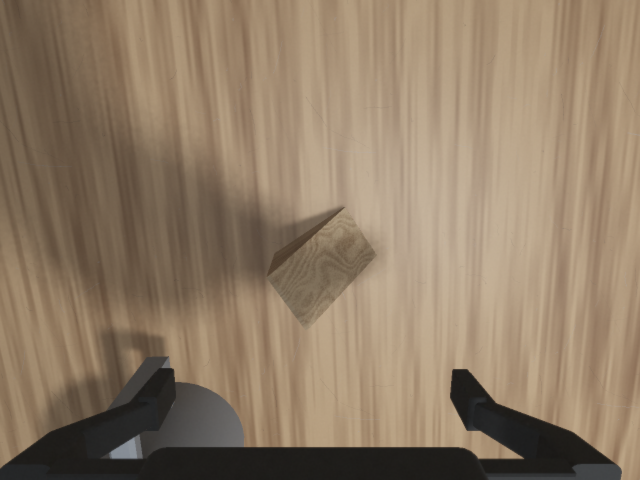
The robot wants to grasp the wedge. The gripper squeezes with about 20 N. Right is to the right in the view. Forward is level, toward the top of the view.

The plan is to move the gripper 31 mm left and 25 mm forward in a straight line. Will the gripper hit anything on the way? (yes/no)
no
